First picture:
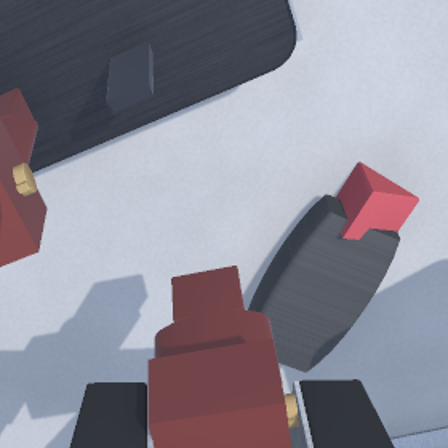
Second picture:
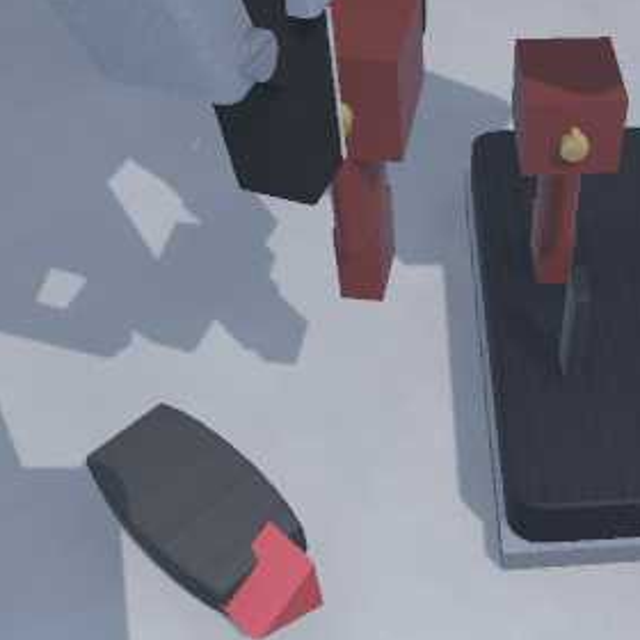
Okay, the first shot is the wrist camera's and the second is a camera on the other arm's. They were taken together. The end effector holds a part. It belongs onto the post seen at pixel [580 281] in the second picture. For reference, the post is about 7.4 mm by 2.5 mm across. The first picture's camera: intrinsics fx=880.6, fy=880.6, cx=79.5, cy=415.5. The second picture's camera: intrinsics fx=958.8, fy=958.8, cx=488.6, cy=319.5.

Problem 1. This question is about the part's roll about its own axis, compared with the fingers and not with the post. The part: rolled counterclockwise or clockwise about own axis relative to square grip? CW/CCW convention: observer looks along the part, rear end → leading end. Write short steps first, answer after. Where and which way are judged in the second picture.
Across its leading end, its midline runs from [347, 271] to [389, 275]
Square in the fingers, that would run from [349, 268] to [388, 278]
So it's rolled about 11° counterclockwise
So: Counterclockwise
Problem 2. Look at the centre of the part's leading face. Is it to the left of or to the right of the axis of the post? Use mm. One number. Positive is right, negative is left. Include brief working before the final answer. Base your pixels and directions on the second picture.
Leading end at [368, 273], post at [580, 281]
Gap along the axis ≈ 4.3 mm
Pushed straight on, it lands at [370, 292]
Its miss has a component of 209.7 px left
Scale that way ≈ 6.18 px/mm
Offset = 209.7 / 6.18 = 33.9 mm
So: -33.9
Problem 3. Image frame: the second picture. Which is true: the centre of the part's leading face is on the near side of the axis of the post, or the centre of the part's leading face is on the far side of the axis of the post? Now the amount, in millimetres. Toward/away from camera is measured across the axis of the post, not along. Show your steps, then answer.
The second picture: leading end at [368, 273], post at [580, 281]
The first picture: leading end at [206, 286], post at [129, 101]
Let g be the gap along the axis, d the offset away from the second picture's camera, and s the offset to the right in the second picture
s ≈ -33.9 mm
In the second picture it looks -3.3 mm out along the axis: 0.69 g + 0.71 d + 0.11 s = -3.3
In the first picture it looks 14.8 mm across the axis (right is positive): -0.94 d - 0.34 s = 14.8
Solving: g = 4.2 mm, d = -3.5 mm
So: 3.5 mm to the near side
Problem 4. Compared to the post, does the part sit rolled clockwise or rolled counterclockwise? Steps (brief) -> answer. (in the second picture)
Across its leading end, its midline runs from [347, 271] to [389, 275]
Matched to the post, that would run from [347, 274] to [389, 272]
So it's rolled about 11° clockwise
So: Clockwise
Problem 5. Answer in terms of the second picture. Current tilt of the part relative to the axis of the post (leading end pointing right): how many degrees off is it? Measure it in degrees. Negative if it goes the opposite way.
0
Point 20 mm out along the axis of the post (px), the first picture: [127, 151]
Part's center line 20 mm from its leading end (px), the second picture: [359, 175]
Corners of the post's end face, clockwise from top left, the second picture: [573, 267], [582, 267], [588, 296], [578, 296]
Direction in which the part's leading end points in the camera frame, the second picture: [-0.03, 0.66, 0.75]
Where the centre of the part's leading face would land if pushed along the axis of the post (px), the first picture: [205, 274]
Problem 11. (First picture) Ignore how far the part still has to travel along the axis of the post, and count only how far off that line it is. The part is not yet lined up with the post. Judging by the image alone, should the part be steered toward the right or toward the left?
Toward the left
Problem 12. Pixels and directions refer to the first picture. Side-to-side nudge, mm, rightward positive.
-11.2 mm
